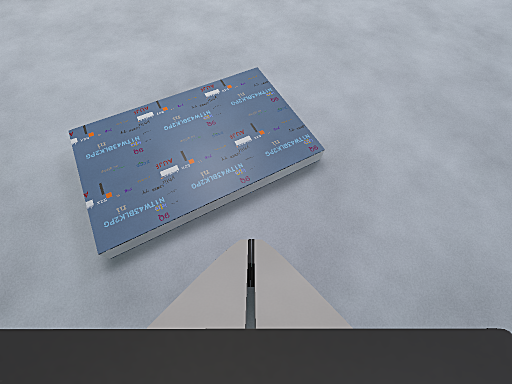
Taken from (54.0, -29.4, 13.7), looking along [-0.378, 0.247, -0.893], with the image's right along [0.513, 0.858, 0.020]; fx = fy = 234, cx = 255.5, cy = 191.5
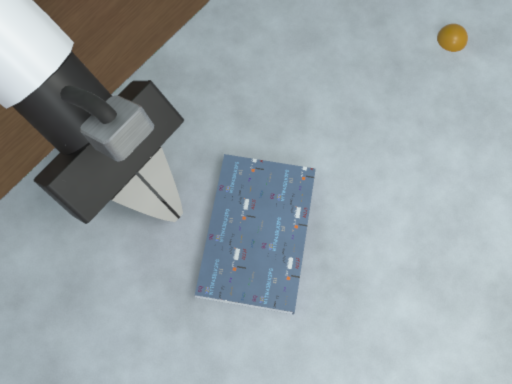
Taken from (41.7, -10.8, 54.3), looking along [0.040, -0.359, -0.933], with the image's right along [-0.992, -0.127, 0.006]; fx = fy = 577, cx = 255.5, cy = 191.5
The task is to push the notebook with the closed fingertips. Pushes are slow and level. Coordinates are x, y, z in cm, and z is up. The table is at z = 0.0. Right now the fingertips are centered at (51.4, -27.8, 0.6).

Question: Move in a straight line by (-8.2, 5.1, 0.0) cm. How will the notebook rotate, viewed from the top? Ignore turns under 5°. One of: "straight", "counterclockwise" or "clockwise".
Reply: counterclockwise

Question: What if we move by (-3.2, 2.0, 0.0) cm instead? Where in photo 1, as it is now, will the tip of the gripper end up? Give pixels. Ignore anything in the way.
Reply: (252, 190)

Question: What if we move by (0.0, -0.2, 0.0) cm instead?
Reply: (247, 251)

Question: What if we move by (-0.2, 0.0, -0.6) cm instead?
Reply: (249, 248)

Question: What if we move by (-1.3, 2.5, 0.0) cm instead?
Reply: (275, 209)
